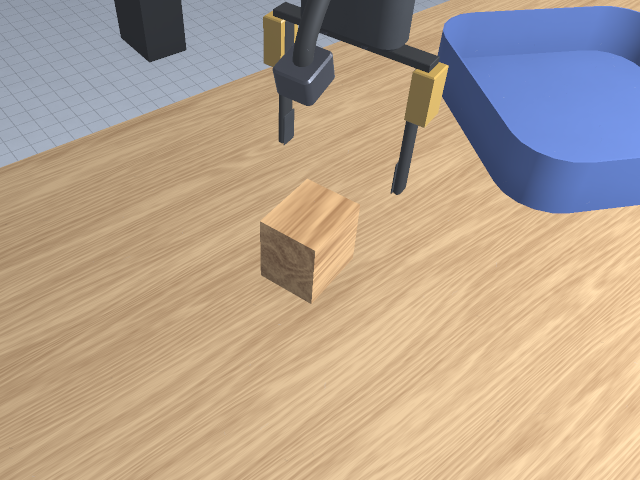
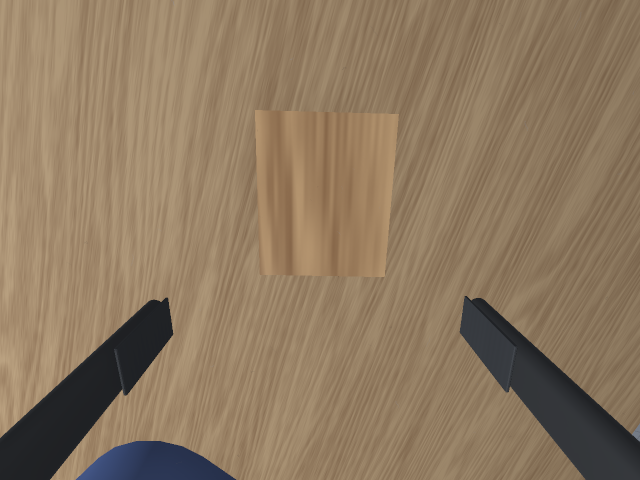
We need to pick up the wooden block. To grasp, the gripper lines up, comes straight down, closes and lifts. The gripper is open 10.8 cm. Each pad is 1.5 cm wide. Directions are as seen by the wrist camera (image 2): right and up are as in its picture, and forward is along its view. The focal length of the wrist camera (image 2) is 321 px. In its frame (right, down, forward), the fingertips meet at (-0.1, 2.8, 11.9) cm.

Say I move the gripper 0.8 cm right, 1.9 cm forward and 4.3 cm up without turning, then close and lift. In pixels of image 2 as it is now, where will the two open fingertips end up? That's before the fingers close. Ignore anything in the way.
(209, 205) and (460, 204)

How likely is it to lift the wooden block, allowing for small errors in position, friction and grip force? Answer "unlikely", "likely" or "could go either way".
could go either way

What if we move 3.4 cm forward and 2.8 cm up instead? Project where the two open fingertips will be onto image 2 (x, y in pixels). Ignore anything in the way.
(204, 241) and (430, 240)

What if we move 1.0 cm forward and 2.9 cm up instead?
(182, 237) and (450, 236)

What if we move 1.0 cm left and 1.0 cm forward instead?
(157, 310) and (425, 308)
